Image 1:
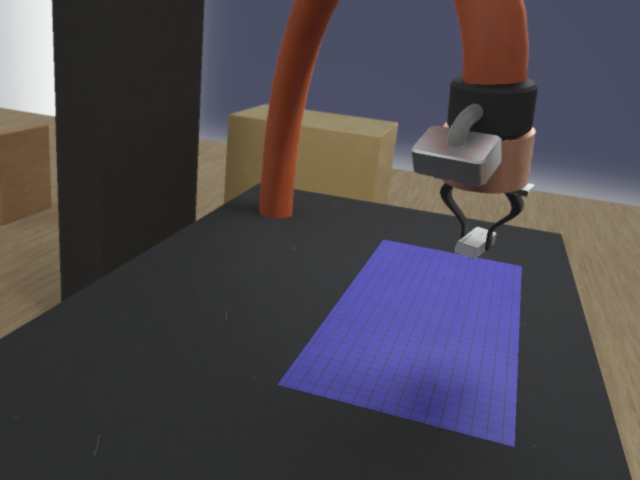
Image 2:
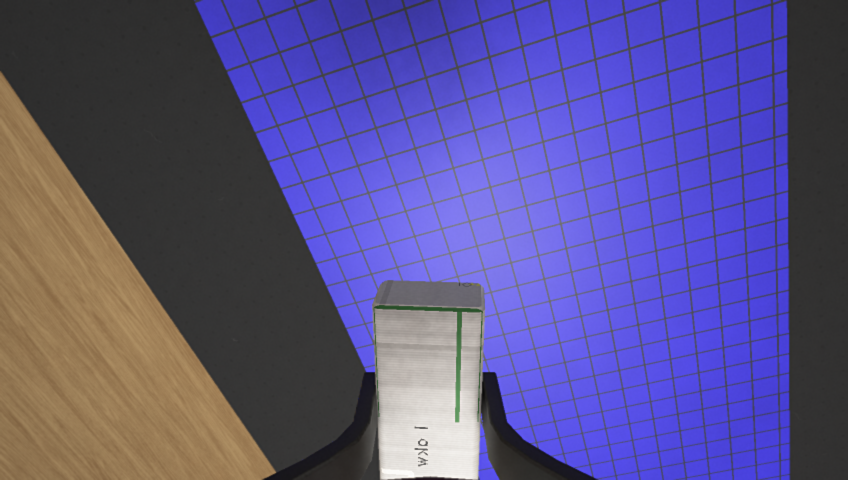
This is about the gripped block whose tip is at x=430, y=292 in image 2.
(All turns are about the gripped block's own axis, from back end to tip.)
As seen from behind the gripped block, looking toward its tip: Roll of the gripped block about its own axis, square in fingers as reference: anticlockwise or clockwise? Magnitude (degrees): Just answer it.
anticlockwise, 4.4 degrees
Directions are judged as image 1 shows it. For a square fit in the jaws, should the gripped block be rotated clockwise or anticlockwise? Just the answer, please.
anticlockwise
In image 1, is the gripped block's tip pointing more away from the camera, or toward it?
toward
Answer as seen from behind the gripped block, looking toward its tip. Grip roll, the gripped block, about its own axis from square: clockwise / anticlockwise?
anticlockwise
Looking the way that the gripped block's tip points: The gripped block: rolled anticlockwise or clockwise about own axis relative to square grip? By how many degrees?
anticlockwise, 4.4 degrees
